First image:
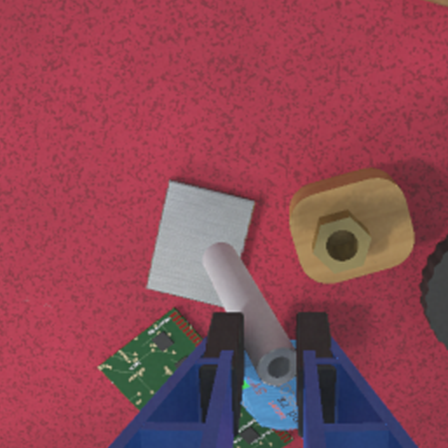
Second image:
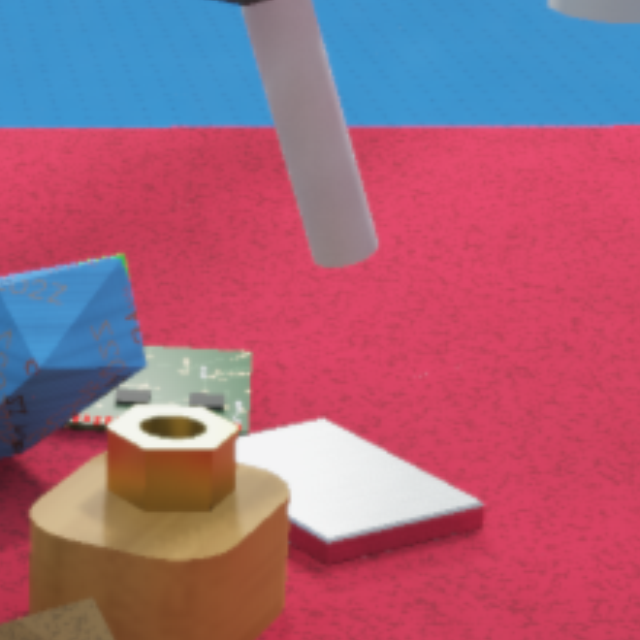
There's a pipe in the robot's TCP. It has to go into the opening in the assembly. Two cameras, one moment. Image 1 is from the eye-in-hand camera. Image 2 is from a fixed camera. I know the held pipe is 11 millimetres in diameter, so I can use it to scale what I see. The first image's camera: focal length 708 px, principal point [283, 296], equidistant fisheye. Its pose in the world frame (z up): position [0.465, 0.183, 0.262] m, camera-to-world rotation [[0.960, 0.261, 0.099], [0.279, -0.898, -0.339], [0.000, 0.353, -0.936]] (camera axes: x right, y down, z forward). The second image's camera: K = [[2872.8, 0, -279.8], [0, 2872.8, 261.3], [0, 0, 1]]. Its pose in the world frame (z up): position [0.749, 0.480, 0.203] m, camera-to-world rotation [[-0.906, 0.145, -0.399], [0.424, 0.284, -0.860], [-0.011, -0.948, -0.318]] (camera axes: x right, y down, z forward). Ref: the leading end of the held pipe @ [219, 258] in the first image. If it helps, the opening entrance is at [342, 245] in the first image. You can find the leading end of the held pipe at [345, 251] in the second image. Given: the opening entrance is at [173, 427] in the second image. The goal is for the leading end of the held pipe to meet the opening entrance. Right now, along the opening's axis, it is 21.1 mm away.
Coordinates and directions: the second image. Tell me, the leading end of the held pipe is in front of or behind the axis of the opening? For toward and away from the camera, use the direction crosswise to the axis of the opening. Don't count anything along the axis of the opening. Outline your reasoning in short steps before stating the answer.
The second image: leading end at [345, 251], opening at [173, 427]
The first image: leading end at [219, 258], opening at [342, 245]
Let g be the gap along the axis, d the offset away from the second image's camera, and s the offset to the right in the second image
s ≈ 26.1 mm
In the second image it looks 30.6 mm out along the axis: 0.93 g + 0.37 d - 0.01 s = 30.6
In the first image it looks -37.8 mm across the axis (right is positive): -0.93 d - 0.36 s = -37.8
Solving: g = 21.0 mm, d = 30.5 mm
Final answer: Behind
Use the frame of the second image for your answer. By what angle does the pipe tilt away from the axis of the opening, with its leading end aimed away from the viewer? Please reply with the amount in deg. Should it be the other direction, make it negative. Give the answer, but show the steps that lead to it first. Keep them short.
If it were straight, the pipe would be seen about 72° from end-on
It's seen about 63° from end-on
Its back end leans 72 - 63 = 9° toward the viewer, so its leading end points away from the viewer
Final answer: 9
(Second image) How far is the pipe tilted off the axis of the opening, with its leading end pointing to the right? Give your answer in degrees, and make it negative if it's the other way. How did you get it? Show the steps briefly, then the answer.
Leading end at [345, 251]
30 mm back along its center line: [300, 91]
If it were straight, that would be at [356, 75]
The difference has a component of 55.3 px to the left
At about 6.3 px/mm, that's 55.3 / 6.3 = 8.8 mm
Its back end leans asin(8.8 / 30) = 17° that way, so its leading end points to the right
Final answer: 17
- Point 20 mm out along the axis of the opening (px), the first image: [347, 263]
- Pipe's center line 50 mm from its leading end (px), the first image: [264, 340]
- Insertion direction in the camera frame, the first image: [0.00, -0.35, 0.94]
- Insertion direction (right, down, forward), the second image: [0.01, 0.95, 0.32]
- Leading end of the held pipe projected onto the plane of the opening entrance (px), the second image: [338, 370]
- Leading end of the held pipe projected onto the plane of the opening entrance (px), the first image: [225, 239]
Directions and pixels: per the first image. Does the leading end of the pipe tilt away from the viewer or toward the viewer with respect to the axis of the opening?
Toward
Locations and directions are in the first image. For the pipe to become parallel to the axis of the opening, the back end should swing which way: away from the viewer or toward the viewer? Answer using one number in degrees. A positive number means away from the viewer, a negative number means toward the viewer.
-8
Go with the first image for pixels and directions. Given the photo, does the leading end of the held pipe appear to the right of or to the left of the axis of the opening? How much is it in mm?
Left, 40.0 mm
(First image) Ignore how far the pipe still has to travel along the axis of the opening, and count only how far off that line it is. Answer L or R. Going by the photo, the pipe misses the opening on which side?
L
